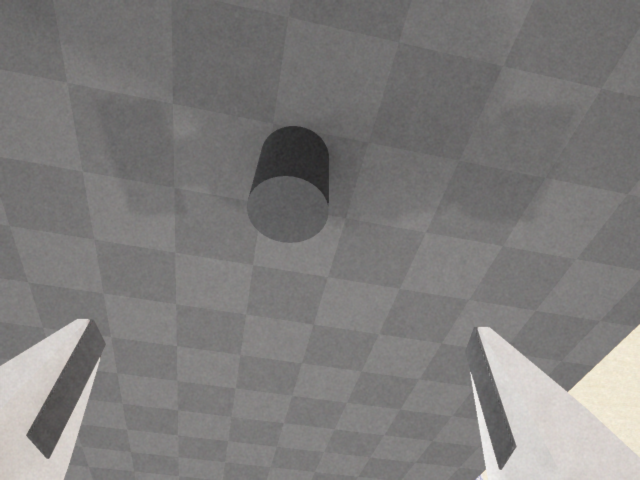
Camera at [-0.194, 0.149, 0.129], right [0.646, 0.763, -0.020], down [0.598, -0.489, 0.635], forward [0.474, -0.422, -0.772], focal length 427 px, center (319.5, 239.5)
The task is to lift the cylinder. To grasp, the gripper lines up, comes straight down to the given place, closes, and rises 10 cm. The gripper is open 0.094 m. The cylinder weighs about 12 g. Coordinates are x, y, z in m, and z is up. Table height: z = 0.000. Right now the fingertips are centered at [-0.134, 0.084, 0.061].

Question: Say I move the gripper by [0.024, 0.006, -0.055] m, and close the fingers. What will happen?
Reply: The fingers miss it, and close on air.

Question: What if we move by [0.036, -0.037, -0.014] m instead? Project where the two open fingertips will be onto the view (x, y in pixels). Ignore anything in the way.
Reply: [148, 390] and [411, 396]

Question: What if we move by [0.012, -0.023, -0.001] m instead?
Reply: [95, 380] and [415, 387]

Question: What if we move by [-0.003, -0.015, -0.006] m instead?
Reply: [70, 329] and [409, 336]
